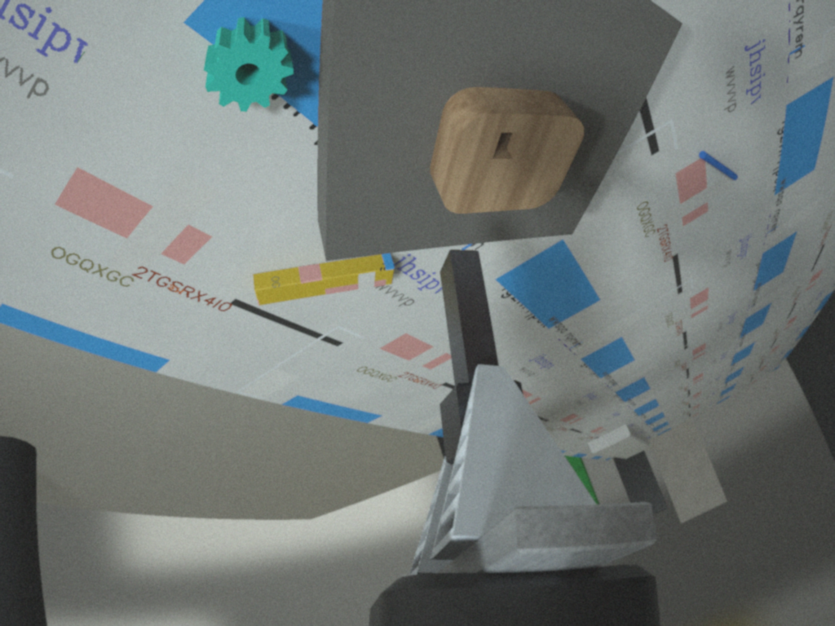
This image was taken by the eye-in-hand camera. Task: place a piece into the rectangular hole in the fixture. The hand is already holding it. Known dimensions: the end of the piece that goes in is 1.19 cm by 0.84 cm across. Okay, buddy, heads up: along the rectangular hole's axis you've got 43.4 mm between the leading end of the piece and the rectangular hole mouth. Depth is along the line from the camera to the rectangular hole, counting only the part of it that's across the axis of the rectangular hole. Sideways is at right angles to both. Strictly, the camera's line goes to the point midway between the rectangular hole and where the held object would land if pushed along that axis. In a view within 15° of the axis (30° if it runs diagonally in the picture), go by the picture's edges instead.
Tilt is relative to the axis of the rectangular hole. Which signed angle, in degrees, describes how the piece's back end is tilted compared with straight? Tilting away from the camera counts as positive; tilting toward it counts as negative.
+2°
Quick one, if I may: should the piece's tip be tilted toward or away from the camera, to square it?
Away
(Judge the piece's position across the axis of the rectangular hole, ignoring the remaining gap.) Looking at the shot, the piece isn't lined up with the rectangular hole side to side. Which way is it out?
Left
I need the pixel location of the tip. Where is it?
(458, 259)
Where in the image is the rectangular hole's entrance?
(507, 145)
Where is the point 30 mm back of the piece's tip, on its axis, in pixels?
(473, 358)
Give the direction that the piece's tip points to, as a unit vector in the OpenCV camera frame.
[-0.10, -0.90, 0.42]
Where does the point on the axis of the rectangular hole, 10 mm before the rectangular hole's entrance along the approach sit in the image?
(518, 163)
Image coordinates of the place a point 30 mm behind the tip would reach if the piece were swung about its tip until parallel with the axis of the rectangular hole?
(494, 349)
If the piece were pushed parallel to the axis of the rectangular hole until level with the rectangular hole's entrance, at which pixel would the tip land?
(417, 163)
